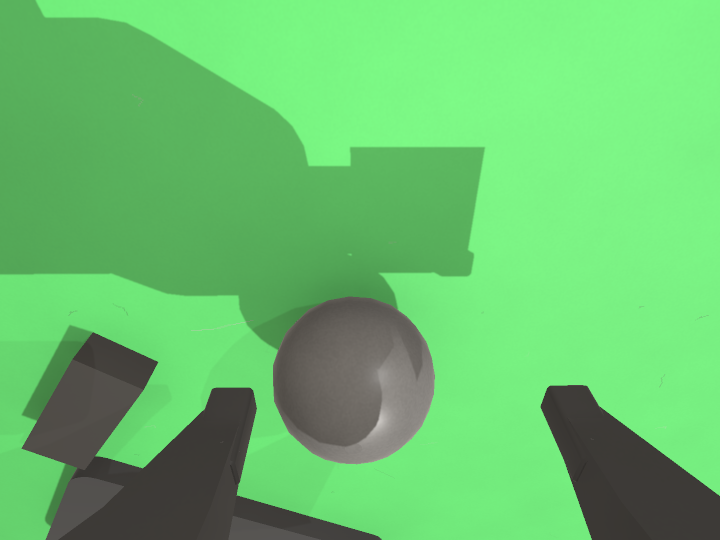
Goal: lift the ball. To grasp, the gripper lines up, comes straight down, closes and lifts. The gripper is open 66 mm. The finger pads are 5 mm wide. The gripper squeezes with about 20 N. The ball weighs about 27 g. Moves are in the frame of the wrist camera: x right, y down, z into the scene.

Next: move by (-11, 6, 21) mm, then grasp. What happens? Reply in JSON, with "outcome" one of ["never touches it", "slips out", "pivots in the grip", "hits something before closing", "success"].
{"outcome": "success"}

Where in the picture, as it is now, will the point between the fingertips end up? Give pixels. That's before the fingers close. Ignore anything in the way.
(354, 395)
